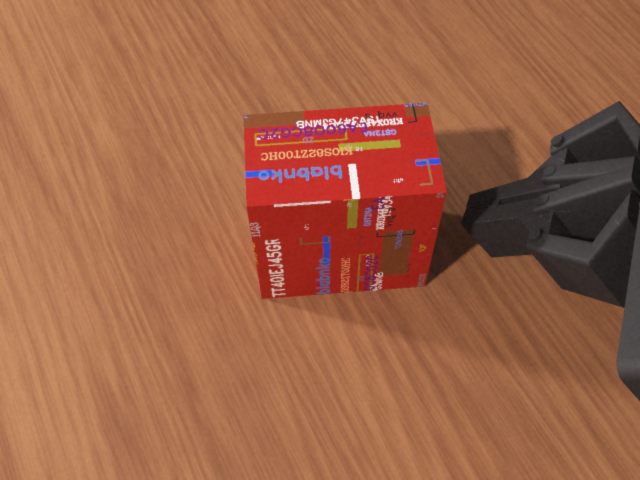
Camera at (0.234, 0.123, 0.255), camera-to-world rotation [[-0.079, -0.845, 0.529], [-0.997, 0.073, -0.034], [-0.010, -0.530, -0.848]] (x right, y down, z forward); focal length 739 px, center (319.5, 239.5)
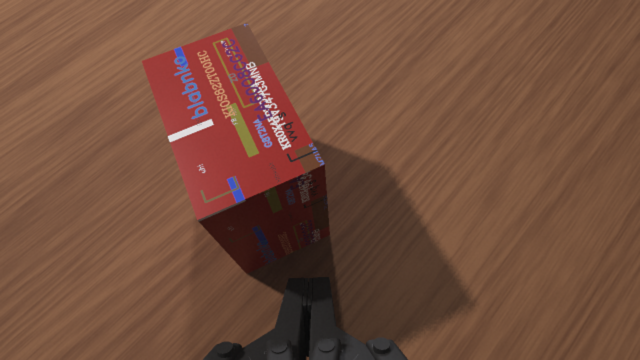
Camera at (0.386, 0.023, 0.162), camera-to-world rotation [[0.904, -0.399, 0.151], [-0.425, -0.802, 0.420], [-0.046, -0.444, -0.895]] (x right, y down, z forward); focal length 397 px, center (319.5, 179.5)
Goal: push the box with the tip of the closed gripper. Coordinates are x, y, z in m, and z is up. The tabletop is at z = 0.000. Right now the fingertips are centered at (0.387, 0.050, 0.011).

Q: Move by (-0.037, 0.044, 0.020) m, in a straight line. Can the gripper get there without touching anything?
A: No

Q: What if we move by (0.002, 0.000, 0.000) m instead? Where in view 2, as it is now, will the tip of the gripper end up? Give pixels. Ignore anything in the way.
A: (315, 300)
